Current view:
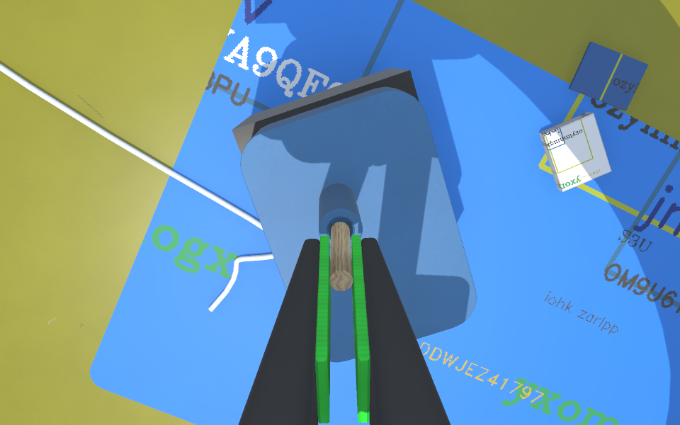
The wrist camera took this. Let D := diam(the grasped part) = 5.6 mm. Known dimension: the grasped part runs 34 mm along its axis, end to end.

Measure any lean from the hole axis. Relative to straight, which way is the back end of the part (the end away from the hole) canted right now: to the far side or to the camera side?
Far side
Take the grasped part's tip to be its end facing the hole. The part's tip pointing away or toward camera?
toward
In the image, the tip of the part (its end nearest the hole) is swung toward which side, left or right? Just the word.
right
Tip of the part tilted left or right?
Right
